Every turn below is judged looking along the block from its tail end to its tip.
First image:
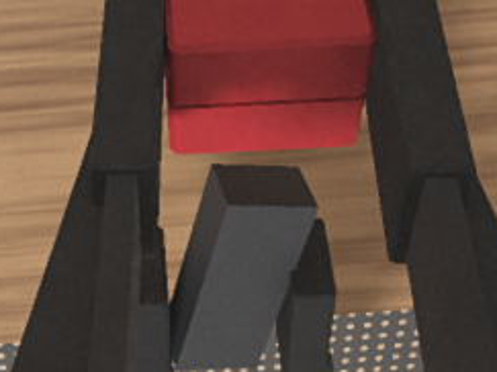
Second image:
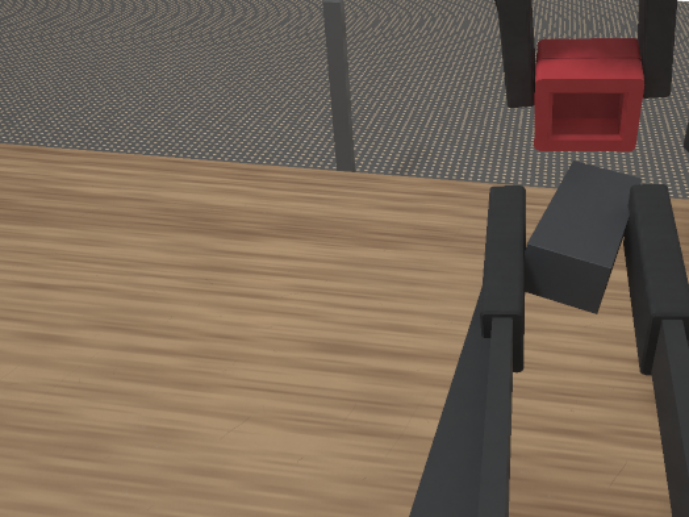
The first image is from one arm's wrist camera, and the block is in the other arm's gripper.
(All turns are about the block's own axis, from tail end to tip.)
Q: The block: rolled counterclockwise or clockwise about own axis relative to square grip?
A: Clockwise
